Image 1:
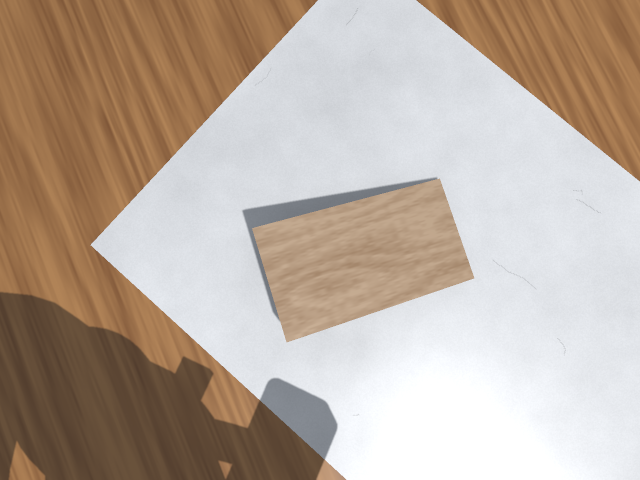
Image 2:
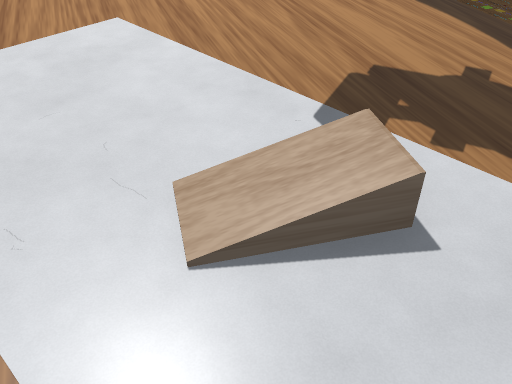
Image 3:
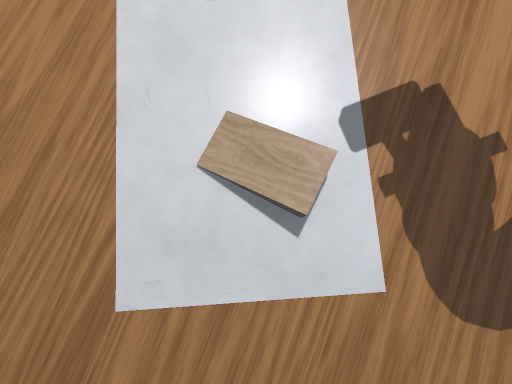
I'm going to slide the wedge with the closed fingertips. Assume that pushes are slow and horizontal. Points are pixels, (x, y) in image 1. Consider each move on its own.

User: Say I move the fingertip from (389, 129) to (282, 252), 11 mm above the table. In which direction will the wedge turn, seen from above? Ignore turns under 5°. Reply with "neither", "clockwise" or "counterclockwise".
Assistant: counterclockwise

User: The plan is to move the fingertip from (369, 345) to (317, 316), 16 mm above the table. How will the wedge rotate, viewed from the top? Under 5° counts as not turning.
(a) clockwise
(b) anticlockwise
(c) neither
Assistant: a

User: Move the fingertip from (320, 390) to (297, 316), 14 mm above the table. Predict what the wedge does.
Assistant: It slides, and turns clockwise by about 15° (seen from above).

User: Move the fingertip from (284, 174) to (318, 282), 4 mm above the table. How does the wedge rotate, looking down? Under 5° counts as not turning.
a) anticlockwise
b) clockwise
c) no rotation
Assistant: a

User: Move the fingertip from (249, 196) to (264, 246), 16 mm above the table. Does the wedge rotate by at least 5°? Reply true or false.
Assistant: true

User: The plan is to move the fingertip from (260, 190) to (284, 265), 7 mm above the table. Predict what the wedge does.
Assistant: It slides, and turns counterclockwise by about 25° (seen from above).
